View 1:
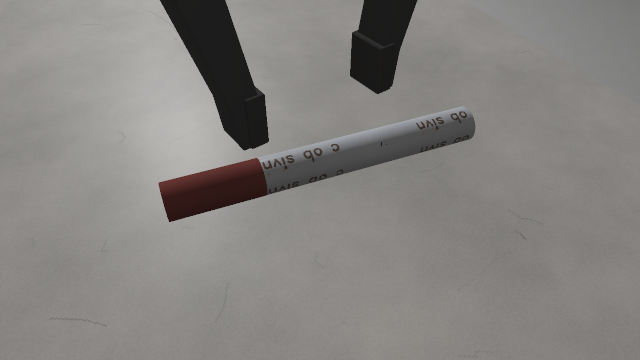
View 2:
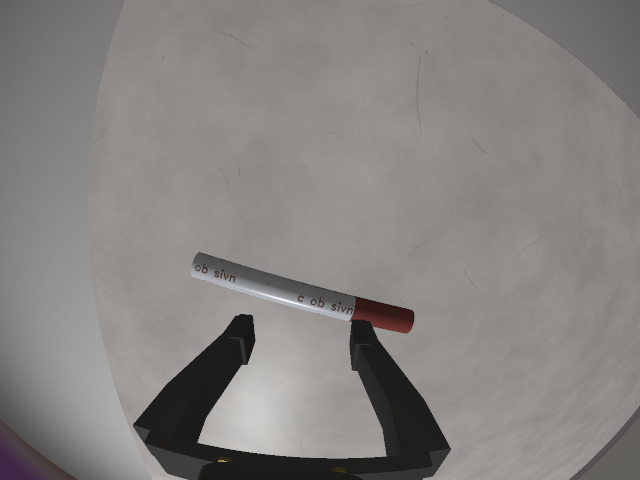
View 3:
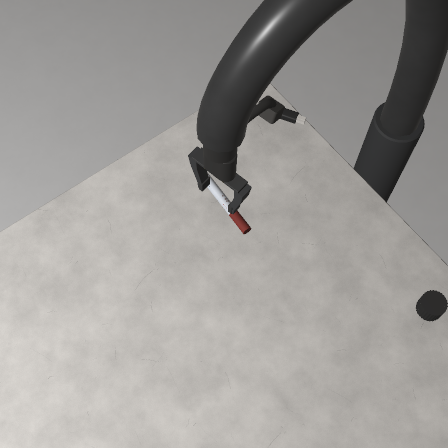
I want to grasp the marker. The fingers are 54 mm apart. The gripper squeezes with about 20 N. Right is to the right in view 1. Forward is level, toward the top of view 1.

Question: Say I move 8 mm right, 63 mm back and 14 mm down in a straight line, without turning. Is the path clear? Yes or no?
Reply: Yes
